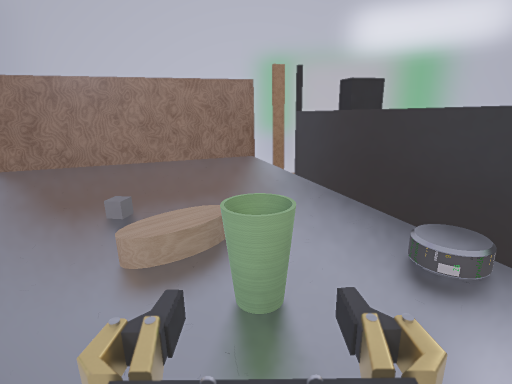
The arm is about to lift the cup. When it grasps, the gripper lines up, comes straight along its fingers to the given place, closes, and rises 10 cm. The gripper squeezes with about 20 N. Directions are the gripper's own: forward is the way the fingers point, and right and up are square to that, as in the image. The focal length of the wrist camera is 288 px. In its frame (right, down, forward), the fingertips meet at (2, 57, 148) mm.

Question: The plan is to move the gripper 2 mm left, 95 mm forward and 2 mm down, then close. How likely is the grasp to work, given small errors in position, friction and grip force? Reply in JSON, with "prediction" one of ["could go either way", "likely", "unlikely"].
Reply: {"prediction": "unlikely"}

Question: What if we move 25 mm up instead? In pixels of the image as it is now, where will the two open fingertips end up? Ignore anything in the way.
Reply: (180, 260) and (338, 258)

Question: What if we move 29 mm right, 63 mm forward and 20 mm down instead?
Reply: (246, 272) and (351, 270)
